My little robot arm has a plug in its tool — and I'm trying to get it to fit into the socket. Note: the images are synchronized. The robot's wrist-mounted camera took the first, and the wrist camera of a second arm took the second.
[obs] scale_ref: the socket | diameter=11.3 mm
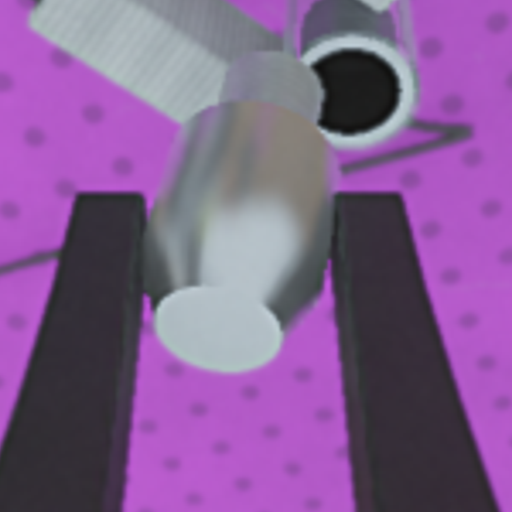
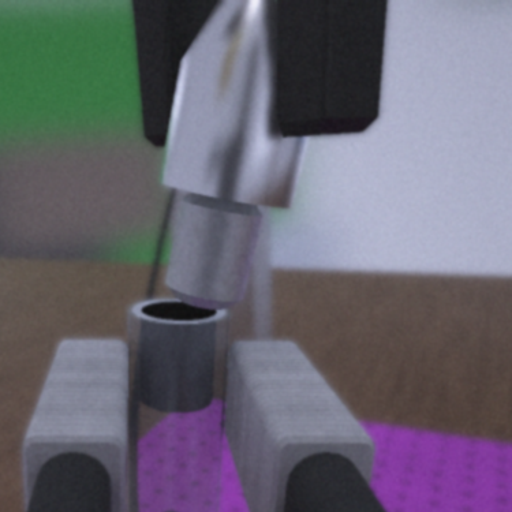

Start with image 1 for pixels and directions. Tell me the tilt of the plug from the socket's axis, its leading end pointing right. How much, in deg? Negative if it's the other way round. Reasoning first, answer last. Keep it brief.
Leading end at (274, 82)
30 mm back along its center line: (227, 287)
If it were straight, that would be at (263, 257)
The difference has a component of 37.8 px left
At about 11.41 px/mm, that's 37.8 / 11.41 = 3.3 mm
Its tail end leans asin(3.3 / 30) = 6° that way, so its leading end points right
Answer: 6
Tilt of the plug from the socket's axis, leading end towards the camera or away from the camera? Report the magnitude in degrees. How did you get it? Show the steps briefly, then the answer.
If it were straight, the plug would be seen about 30° from end-on
It's seen about 38° from end-on
Its tail end leans 38 - 30 = 8° away from the camera, so its leading end points towards the camera
Answer: towards, 8°
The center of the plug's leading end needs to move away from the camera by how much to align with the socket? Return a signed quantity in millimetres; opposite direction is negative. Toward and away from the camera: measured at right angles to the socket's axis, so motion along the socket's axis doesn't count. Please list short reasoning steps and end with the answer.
Image 1: leading end at (274, 82), socket at (350, 92)
Image 2: leading end at (201, 300), socket at (178, 310)
Let g be the gap along the axis, d the offset away from image 1's camera, and s the offset to the right in image 1
s ≈ -8.2 mm
In image 1 it looks -1.5 mm out along the axis: 0.51 g + 0.86 d + 0.05 s = -1.5
In image 2 it looks 1.4 mm out along the axis: 0.97 g + 0.17 d + 0.19 s = 1.4
Solving: g = 3.7 mm, d = -3.4 mm
Answer: 3.4
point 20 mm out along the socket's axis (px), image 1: (354, 198)
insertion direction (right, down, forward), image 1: [0.05, -0.61, 0.79]
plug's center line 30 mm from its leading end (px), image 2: (254, 58)
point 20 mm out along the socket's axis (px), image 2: (183, 171)
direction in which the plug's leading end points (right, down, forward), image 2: [-0.18, 0.94, 0.29]
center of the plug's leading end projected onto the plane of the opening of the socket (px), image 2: (200, 327)
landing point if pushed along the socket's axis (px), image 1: (275, 65)
